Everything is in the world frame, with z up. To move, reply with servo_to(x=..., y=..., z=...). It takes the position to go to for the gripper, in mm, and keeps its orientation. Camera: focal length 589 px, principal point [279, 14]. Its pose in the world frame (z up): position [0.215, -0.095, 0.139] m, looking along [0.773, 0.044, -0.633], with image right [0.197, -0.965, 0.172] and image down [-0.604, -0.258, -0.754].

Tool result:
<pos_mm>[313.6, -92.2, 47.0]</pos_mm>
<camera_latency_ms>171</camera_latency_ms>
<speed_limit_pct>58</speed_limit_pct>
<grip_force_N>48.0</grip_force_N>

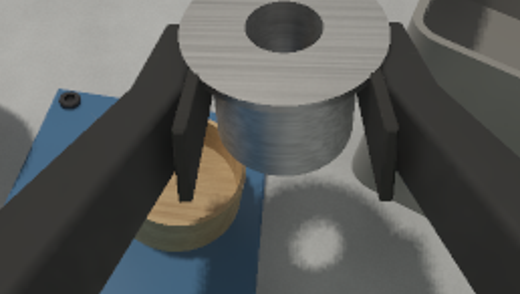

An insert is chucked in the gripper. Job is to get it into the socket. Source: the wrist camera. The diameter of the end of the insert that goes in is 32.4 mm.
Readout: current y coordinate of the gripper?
-92.2

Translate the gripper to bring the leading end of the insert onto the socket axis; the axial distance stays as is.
servo_to(x=311.5, y=-68.7, z=47.0)

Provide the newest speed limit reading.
58%

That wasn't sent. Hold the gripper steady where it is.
servo_to(x=313.6, y=-92.2, z=47.0)
